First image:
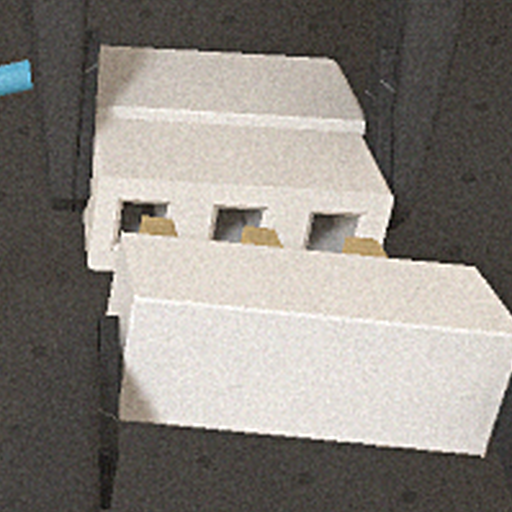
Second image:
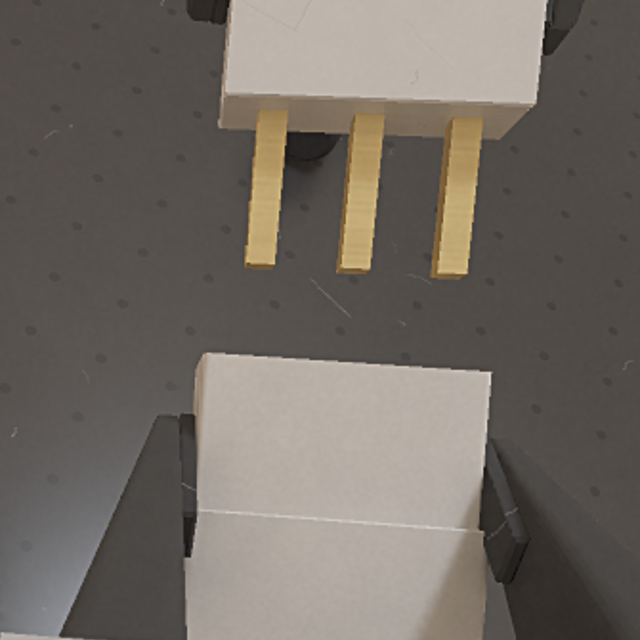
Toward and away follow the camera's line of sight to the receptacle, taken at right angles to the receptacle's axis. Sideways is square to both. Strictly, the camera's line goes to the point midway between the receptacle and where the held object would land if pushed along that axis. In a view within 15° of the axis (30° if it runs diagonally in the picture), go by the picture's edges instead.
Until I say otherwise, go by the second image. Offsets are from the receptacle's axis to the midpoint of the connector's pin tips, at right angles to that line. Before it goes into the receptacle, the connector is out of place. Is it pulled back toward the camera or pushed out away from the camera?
Pulled back
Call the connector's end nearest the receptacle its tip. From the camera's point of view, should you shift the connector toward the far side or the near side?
The far side
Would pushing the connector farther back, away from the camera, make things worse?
No
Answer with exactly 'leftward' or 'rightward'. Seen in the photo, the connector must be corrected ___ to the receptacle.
leftward
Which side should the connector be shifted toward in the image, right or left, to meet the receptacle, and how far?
Left, 1 mm
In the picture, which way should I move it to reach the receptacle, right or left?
left
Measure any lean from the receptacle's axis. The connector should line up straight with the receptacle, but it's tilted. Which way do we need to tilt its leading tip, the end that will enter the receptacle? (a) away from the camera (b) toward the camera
b
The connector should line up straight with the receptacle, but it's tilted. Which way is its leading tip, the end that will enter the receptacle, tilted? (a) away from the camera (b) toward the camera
a
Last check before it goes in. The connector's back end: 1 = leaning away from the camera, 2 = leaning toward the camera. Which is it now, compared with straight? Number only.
2
